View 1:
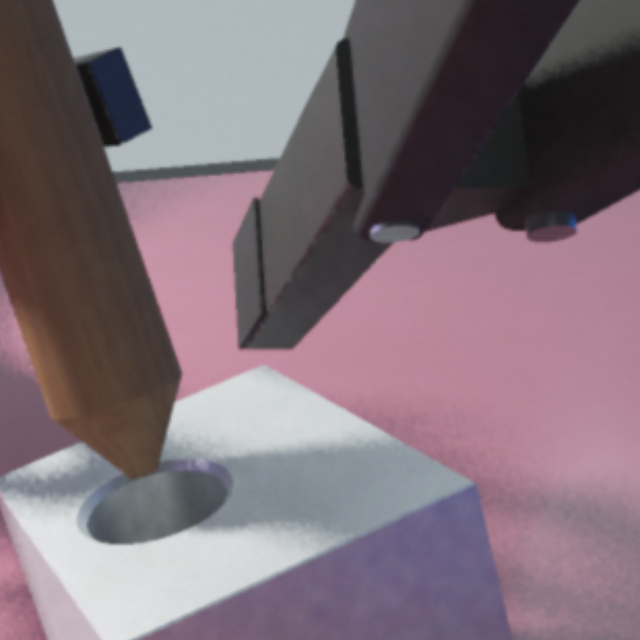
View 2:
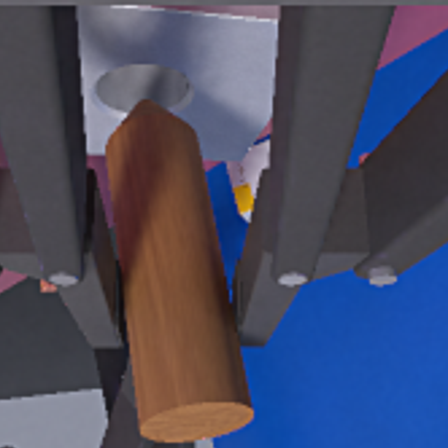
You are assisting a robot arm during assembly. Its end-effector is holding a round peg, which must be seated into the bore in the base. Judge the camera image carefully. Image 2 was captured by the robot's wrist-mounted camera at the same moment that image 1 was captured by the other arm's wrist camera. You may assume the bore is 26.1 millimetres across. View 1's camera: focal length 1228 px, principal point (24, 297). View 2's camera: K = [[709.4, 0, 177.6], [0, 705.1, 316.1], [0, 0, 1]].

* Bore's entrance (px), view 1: (153, 499)
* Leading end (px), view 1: (143, 473)
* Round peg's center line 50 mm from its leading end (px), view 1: (52, 210)
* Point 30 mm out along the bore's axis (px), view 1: (105, 349)
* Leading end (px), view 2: (145, 106)
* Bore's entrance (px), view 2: (142, 94)
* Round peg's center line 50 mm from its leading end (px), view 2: (170, 258)
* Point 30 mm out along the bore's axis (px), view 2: (147, 193)
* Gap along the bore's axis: 4.7 mm
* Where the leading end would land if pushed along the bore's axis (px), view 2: (144, 91)
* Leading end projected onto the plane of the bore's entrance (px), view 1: (151, 495)
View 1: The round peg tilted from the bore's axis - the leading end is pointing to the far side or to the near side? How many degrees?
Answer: Near side, 14 deg
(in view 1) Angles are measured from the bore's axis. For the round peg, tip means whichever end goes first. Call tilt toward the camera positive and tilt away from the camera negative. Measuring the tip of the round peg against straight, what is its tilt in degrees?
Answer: +14°
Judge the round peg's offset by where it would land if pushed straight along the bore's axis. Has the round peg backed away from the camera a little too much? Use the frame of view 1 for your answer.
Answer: Yes
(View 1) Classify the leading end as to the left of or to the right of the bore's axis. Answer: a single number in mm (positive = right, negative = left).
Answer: -0.2
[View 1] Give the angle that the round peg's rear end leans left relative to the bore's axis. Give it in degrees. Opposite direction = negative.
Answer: 1
